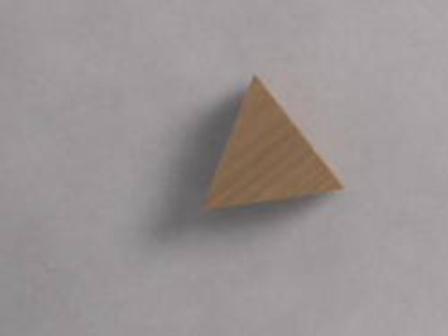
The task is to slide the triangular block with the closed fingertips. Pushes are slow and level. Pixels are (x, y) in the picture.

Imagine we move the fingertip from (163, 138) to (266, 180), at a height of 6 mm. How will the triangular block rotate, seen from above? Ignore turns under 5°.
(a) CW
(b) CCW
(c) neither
b
